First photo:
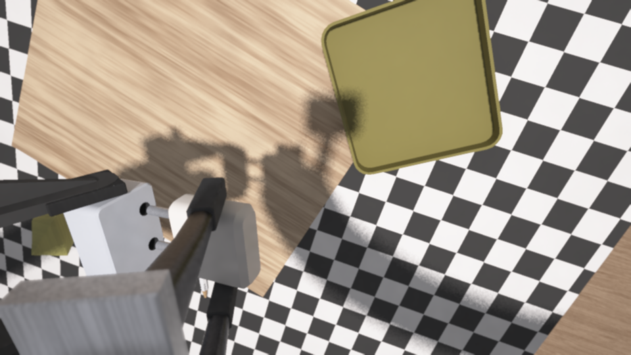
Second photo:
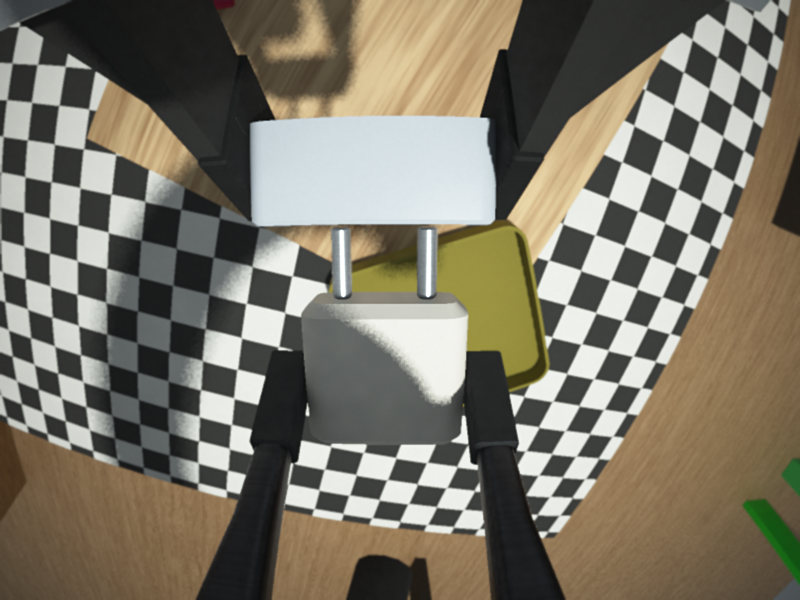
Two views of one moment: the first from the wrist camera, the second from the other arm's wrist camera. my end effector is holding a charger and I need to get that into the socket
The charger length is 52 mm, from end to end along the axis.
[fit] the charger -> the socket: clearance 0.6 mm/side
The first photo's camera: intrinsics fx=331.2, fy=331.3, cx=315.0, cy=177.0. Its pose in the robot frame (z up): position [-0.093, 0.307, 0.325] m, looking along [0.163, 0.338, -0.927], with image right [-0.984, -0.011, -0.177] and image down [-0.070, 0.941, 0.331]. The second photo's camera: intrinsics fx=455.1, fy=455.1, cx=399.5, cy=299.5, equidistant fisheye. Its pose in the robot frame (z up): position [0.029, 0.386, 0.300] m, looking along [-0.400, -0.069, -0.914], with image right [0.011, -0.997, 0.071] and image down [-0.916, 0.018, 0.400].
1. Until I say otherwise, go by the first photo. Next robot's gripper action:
It's lined up and straight, so push it straight in.
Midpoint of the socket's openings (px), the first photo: (149, 226)
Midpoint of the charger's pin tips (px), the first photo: (153, 227)
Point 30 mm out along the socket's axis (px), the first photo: (203, 238)
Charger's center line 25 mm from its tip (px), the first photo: (199, 237)
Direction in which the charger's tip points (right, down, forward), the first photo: [-0.95, -0.12, 0.30]
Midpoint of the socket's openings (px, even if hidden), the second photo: (383, 214)
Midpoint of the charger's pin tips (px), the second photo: (384, 226)
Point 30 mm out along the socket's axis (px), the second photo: (385, 345)
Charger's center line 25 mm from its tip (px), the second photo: (384, 335)
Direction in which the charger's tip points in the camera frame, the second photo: [0.00, -0.97, -0.26]
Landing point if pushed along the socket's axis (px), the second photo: (383, 214)
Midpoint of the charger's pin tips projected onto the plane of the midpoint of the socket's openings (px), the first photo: (149, 226)
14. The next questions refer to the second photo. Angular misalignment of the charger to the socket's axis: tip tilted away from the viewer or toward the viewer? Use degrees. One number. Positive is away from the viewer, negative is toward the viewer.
0
